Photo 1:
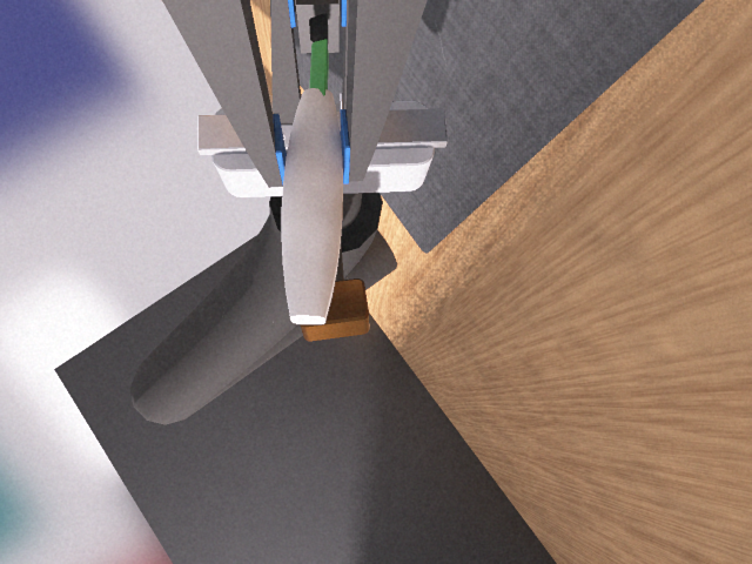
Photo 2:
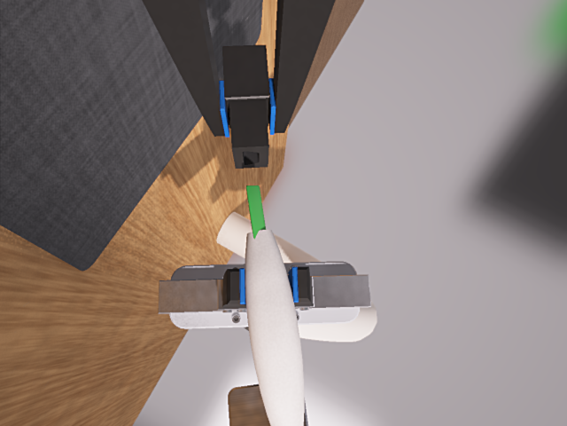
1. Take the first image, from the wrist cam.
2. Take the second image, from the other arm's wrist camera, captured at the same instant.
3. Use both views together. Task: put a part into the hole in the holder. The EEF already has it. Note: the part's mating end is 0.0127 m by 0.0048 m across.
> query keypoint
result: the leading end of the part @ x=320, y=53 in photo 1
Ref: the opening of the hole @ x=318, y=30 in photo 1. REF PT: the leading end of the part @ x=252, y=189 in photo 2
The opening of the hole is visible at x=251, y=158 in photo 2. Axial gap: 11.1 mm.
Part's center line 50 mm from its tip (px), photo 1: x=313, y=205

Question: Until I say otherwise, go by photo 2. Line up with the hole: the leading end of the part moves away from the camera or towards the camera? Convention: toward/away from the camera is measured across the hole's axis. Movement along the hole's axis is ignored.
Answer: Towards

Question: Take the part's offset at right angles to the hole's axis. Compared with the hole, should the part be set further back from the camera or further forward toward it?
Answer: Further forward

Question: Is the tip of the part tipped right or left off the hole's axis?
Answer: Left

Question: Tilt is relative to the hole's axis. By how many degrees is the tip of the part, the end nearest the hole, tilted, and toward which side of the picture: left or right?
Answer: 5° to the left
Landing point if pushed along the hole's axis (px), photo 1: x=318, y=22
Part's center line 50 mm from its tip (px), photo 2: x=273, y=329
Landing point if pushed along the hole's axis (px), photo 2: x=251, y=161

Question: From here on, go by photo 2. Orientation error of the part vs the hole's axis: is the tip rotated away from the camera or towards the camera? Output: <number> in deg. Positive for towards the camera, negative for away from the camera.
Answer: 0

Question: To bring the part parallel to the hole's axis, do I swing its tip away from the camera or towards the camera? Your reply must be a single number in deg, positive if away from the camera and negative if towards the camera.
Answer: 0
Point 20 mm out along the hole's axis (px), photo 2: x=254, y=211
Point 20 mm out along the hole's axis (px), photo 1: x=321, y=85

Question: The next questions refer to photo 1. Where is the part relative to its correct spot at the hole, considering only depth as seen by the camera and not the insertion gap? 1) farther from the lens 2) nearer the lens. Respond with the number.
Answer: 2

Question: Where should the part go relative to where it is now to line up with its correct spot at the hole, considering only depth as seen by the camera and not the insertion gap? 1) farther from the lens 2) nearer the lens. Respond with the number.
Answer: 1
